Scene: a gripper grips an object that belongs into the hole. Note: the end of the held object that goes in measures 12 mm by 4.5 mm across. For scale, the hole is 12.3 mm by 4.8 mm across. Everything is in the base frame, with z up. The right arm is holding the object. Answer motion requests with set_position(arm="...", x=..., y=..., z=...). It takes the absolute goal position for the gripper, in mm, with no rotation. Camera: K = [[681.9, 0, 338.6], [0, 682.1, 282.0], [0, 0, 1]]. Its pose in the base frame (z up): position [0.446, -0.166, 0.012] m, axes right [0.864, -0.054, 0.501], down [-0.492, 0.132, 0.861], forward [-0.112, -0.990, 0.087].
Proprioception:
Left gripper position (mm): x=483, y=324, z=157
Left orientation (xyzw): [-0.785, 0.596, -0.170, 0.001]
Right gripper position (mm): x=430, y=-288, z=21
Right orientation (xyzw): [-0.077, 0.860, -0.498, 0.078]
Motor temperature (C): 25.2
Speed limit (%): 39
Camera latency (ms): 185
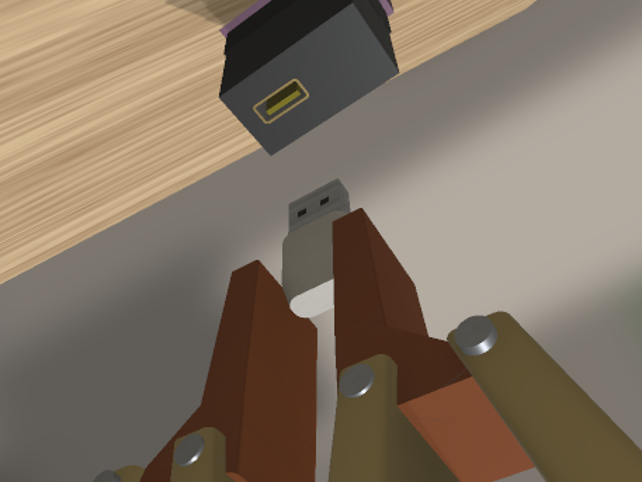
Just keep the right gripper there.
set_position(arm="right", x=430, y=-288, z=21)
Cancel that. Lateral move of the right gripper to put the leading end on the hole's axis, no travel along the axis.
set_position(arm="right", x=424, y=-286, z=15)
